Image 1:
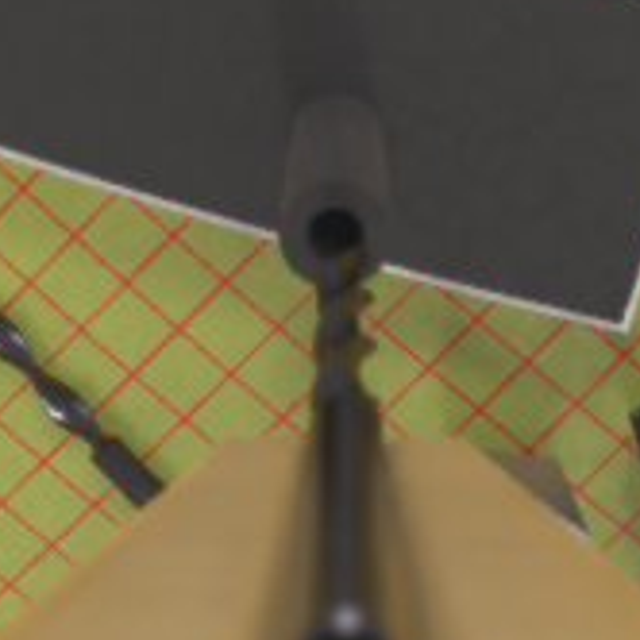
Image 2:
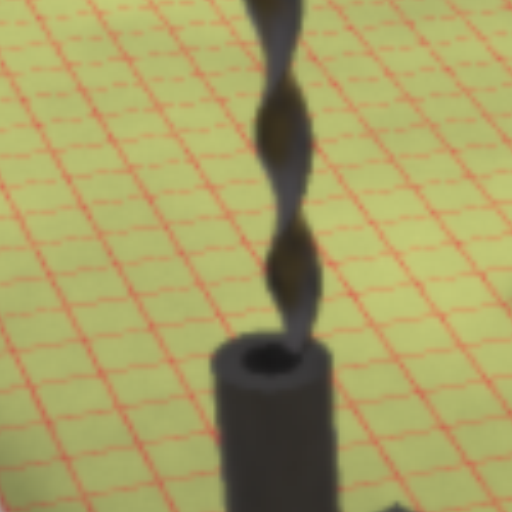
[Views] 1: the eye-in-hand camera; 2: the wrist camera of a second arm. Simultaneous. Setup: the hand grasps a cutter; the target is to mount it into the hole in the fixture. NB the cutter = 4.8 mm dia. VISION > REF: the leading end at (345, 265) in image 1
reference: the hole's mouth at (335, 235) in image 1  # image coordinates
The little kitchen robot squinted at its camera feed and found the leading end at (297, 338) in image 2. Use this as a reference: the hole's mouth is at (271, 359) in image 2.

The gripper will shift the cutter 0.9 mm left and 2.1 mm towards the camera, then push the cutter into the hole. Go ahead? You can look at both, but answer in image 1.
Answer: Yes. It's already straight, so go ahead.
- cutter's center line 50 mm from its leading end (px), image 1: (345, 503)
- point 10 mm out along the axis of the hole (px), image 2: (262, 251)
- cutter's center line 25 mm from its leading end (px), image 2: (276, 51)
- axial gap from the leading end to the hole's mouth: 2.1 mm
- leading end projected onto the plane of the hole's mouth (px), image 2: (299, 360)
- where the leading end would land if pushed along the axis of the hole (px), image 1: (345, 258)

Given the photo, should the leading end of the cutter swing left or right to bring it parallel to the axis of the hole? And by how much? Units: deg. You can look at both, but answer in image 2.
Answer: 0°
